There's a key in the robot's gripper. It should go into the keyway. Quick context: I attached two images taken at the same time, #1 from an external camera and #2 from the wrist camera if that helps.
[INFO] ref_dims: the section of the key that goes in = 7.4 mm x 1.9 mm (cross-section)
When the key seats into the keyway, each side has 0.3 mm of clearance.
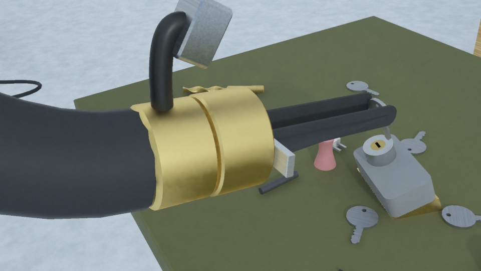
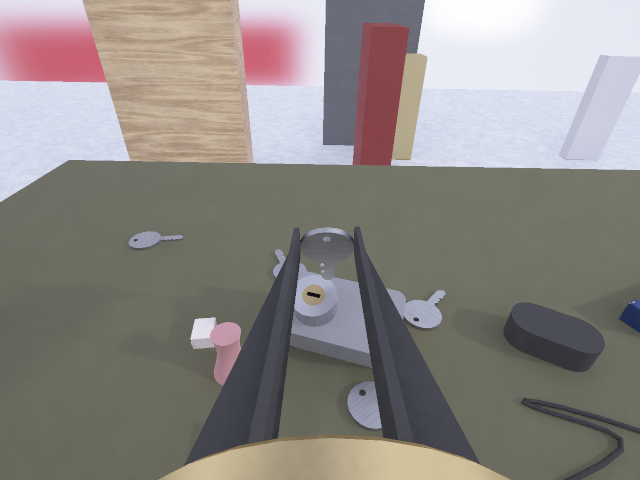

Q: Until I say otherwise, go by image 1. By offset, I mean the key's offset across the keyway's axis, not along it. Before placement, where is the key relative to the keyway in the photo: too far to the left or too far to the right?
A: It's too far to the right.
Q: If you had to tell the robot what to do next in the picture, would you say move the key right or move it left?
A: I'd say move it left.
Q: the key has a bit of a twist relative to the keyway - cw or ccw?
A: ccw
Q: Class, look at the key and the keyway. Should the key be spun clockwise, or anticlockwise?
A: clockwise
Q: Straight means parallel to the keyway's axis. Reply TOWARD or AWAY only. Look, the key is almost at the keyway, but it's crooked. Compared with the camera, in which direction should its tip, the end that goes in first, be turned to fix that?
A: TOWARD
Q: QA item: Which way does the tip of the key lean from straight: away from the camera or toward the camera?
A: The tip leans 4° away from the camera.
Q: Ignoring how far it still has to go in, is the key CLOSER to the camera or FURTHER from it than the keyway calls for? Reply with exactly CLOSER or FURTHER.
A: CLOSER
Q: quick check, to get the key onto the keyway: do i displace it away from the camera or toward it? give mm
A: away from the camera, 4.1 mm
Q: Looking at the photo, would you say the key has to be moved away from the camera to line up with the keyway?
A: Yes
